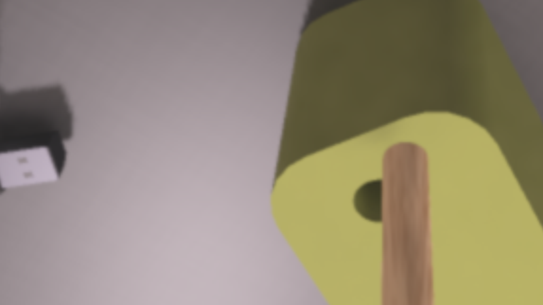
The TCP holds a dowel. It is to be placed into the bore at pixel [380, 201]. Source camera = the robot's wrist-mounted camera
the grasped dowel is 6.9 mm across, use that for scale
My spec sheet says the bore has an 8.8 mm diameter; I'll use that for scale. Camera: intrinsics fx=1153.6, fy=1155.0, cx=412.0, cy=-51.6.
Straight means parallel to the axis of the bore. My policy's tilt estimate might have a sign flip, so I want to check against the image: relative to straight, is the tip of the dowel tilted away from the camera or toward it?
The tip is tilted toward the camera.
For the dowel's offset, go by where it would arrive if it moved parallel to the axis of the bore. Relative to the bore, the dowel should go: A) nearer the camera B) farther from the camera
B
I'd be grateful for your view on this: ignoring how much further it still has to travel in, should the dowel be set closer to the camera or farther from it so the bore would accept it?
farther
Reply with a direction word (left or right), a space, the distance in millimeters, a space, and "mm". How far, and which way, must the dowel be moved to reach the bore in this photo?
left 4 mm
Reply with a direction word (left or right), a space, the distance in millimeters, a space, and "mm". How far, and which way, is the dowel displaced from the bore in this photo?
right 4 mm
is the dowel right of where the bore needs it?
yes
